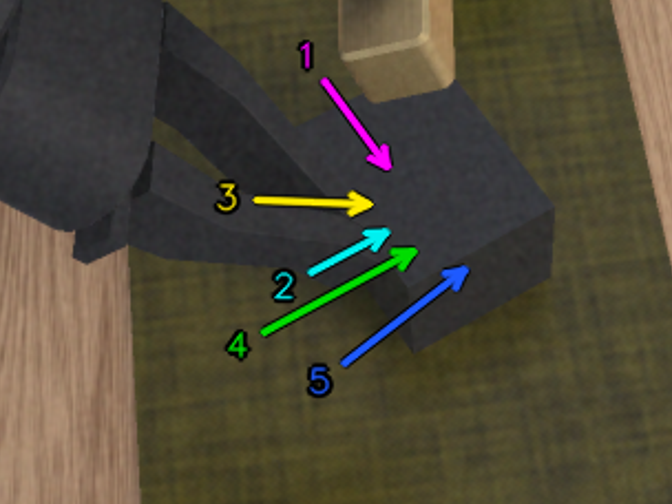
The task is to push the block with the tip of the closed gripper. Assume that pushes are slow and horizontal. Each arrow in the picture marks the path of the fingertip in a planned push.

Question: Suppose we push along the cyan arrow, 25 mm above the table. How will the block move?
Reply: It slides along with almost no turn.
